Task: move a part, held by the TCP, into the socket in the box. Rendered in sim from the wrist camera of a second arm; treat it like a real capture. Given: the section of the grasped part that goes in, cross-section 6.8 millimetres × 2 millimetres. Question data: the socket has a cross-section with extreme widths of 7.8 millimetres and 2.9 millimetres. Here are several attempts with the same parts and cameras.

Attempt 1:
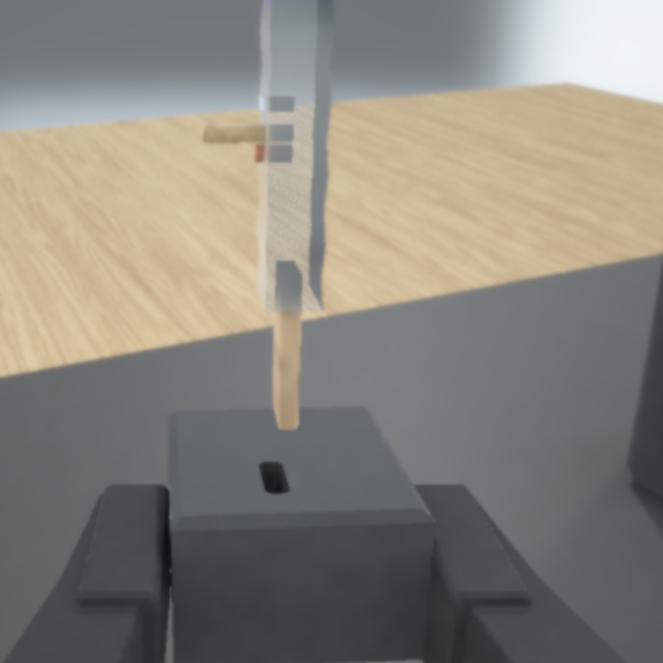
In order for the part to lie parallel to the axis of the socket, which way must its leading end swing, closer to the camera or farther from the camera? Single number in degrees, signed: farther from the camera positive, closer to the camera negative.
0
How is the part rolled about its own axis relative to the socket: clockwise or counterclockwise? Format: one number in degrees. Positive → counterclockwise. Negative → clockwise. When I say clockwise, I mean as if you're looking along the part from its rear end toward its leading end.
-2
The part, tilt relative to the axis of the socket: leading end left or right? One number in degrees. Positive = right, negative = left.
0
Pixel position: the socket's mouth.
(273, 477)
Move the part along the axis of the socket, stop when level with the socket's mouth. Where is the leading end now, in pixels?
(282, 515)

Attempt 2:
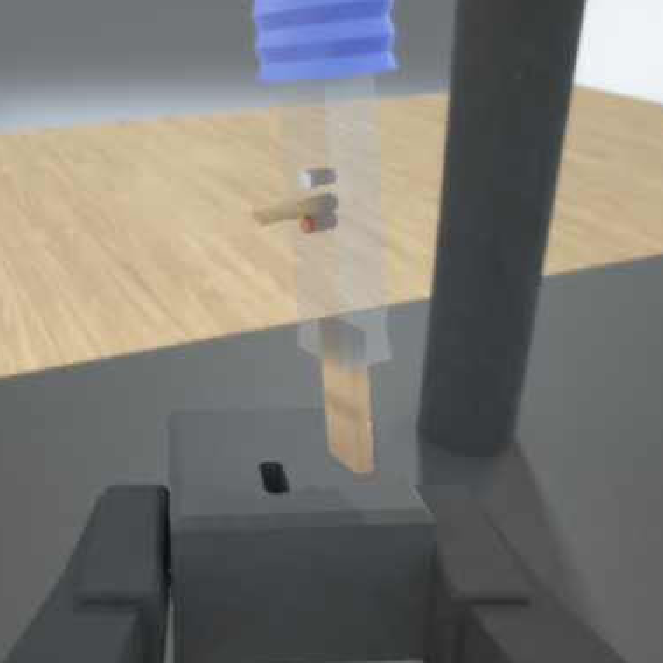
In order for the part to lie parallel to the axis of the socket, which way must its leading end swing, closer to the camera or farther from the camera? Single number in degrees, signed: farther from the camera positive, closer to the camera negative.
-1
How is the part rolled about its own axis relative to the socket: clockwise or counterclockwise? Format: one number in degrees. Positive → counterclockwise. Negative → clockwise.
19
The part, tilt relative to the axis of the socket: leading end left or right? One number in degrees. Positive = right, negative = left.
6
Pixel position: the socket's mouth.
(273, 477)
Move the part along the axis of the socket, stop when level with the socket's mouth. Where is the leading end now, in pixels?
(348, 499)
